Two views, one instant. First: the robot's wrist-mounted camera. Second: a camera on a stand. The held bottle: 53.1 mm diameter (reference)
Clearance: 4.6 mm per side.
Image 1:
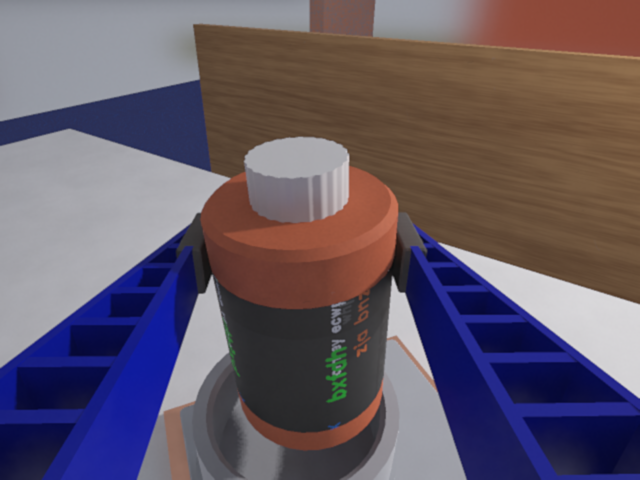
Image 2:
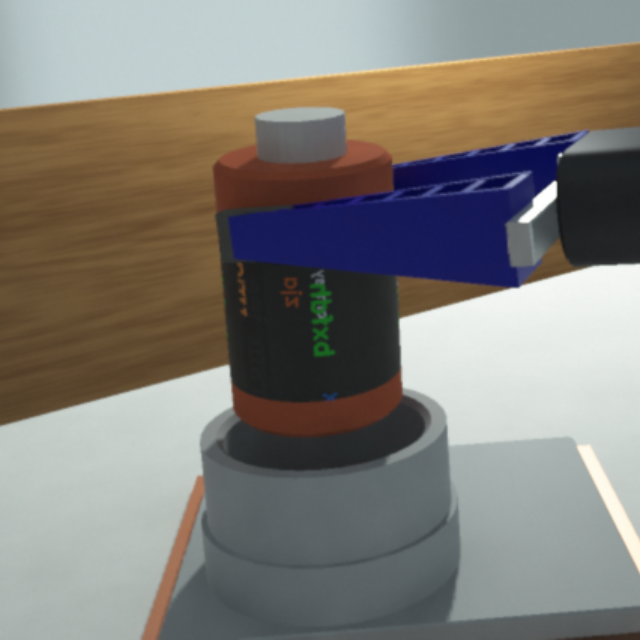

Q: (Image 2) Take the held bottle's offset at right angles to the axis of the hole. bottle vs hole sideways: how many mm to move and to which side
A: 1 mm, right

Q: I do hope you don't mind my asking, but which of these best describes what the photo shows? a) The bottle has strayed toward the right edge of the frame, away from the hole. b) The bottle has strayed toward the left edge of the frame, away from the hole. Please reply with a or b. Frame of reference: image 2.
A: b

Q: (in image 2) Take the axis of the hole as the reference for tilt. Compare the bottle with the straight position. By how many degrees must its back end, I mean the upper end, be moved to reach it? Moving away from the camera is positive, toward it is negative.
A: +3°

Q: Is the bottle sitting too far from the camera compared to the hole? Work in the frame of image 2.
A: Yes
